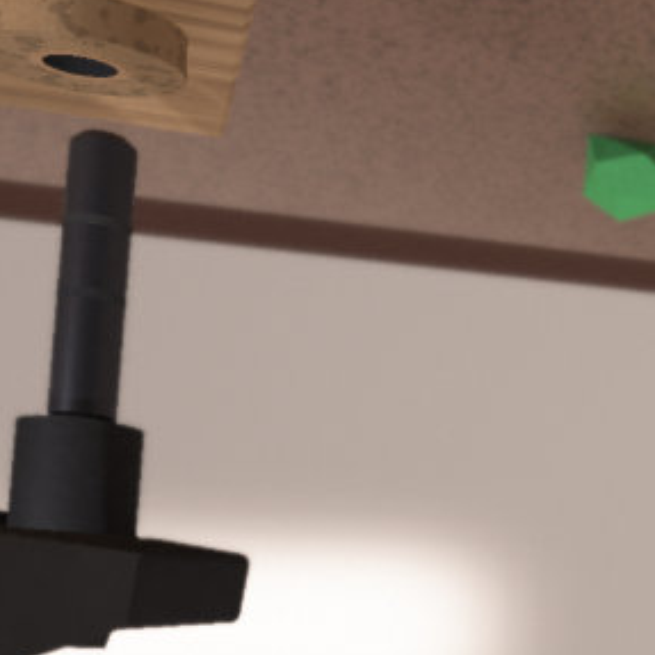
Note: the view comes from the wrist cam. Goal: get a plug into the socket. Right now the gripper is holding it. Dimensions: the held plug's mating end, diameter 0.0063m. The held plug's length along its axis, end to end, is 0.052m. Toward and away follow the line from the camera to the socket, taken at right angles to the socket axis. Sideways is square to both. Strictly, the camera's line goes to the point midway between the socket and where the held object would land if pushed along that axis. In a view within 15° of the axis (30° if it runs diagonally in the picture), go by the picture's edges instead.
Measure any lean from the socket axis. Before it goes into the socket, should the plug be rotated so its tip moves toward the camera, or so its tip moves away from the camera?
It should be rotated so its tip moves toward the camera.
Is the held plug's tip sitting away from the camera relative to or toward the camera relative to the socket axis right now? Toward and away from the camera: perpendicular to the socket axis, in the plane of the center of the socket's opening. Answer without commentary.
Away
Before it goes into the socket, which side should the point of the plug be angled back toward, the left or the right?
It should be angled back toward the left.
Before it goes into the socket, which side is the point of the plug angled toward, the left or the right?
It's angled toward the right.
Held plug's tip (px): (104, 138)
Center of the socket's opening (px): (80, 65)
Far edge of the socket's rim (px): (80, 75)
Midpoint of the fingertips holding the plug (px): (89, 561)
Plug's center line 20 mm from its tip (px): (89, 329)
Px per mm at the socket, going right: 11.5
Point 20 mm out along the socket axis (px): (76, 268)
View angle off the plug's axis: 71°
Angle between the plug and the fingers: 86°
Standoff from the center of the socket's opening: 6.0 mm
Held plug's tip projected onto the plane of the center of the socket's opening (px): (105, 79)
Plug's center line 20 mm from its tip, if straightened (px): (100, 333)
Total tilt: 7°
